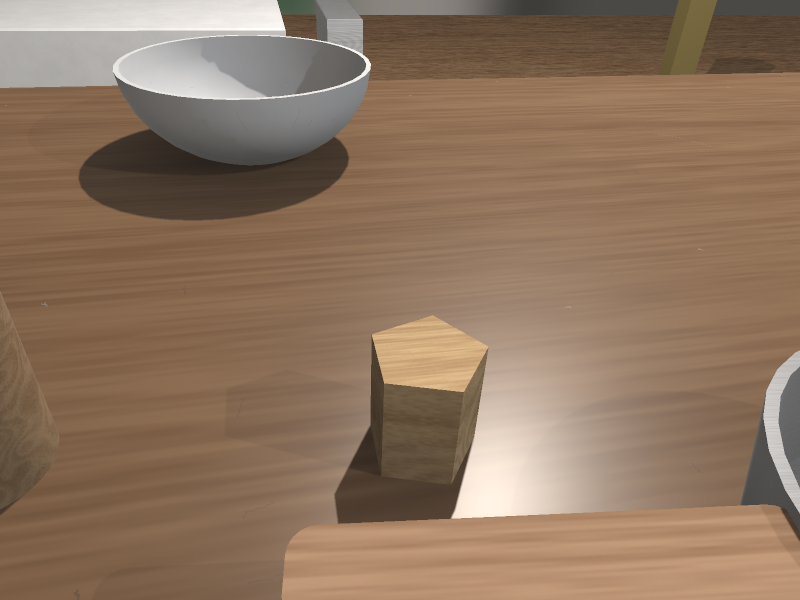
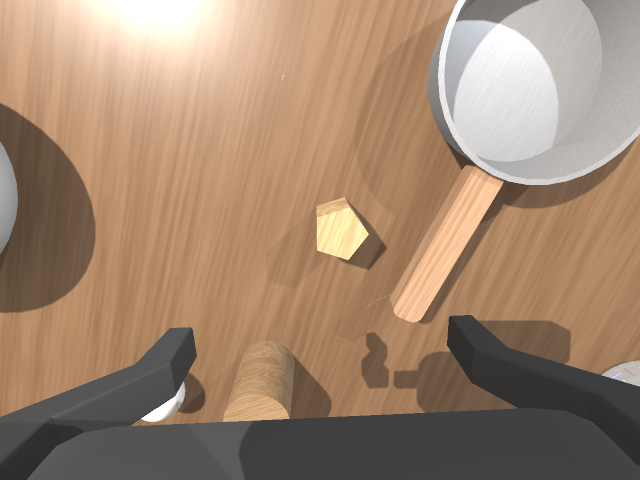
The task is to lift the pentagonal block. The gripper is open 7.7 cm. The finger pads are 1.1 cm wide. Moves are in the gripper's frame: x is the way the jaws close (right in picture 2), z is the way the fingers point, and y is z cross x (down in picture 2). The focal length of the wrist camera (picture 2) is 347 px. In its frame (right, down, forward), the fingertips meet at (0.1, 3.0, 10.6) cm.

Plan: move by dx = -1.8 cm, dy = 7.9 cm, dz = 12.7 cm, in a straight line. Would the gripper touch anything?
No.

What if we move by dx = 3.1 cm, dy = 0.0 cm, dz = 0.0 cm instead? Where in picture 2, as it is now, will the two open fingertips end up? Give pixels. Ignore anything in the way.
(296, 338) and (548, 327)

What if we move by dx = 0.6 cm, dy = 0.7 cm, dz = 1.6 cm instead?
(228, 333) and (445, 324)

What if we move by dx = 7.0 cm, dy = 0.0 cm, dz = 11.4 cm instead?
(368, 233) and (491, 228)

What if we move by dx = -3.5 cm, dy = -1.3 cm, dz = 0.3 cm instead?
(74, 305) and (331, 294)

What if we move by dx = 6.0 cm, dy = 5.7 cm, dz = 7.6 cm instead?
(360, 349) and (497, 343)

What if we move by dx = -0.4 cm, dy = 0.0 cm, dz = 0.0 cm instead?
(182, 343) and (435, 332)

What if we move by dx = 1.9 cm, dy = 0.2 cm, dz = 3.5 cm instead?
(272, 295) and (462, 287)

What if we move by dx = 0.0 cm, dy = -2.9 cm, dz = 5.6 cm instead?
(228, 212) and (404, 204)
